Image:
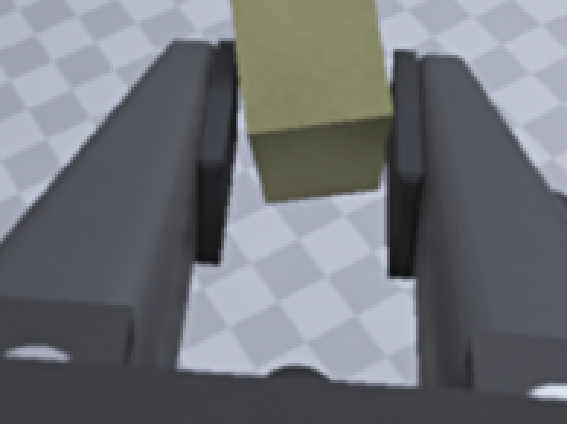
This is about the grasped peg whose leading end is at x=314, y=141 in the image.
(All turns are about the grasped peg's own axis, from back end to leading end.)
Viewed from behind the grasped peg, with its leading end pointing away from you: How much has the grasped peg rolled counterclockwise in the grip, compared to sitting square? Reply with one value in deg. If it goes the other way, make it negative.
11

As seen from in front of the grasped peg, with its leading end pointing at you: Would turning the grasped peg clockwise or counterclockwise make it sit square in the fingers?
counterclockwise

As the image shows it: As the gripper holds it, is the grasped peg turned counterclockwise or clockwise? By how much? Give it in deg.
counterclockwise, 11°

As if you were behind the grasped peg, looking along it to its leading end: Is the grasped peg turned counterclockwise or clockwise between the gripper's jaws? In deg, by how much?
counterclockwise, 11°
